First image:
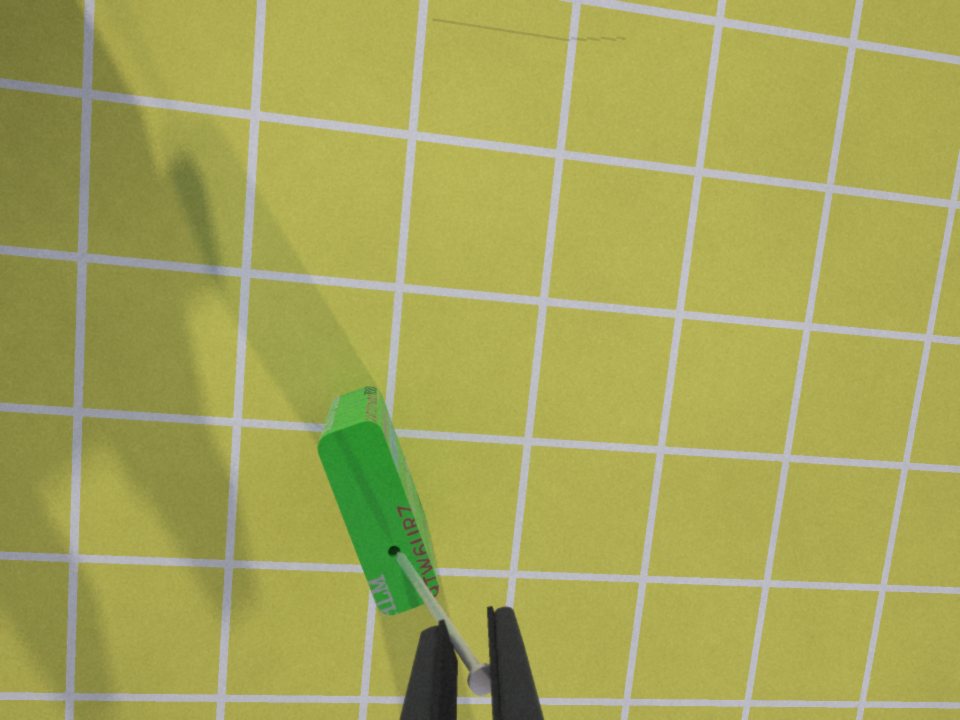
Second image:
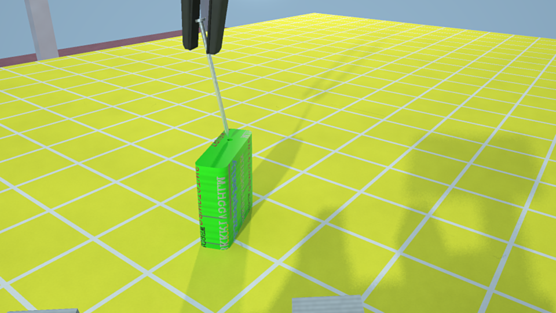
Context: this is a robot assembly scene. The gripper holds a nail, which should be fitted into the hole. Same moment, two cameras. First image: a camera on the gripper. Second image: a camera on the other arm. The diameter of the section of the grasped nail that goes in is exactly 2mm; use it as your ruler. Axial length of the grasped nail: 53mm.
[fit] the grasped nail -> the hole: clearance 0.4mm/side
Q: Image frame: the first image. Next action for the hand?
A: Swing the nail's back end 12° left and 2° to the far side, pivoting on its tip. Shift the nail 0.7 mm left. Then slide it straight in.
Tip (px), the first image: (397, 552)
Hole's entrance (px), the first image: (394, 551)
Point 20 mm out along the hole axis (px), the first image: (396, 594)
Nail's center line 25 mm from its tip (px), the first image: (429, 600)
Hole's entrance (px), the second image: (229, 139)
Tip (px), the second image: (228, 137)
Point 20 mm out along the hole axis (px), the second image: (228, 98)
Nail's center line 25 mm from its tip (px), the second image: (215, 84)
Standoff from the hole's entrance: 1.1 mm
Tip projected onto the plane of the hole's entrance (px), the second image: (228, 139)
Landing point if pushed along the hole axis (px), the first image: (397, 550)
